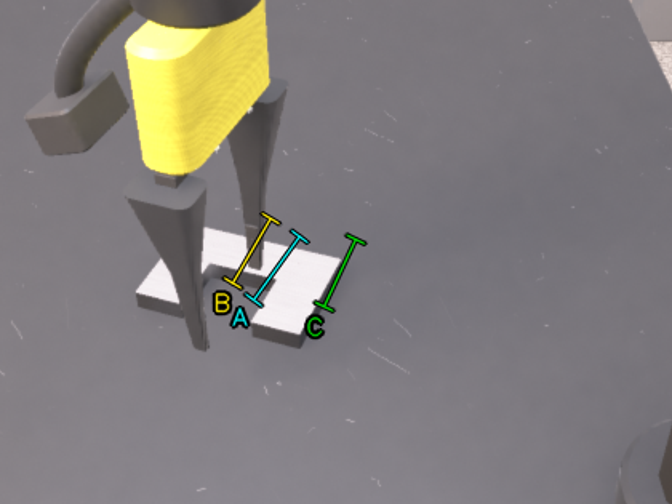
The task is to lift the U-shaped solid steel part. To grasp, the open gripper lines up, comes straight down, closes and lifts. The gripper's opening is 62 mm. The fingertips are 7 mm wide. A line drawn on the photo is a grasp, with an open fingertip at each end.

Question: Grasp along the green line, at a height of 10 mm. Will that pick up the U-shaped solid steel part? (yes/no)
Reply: no
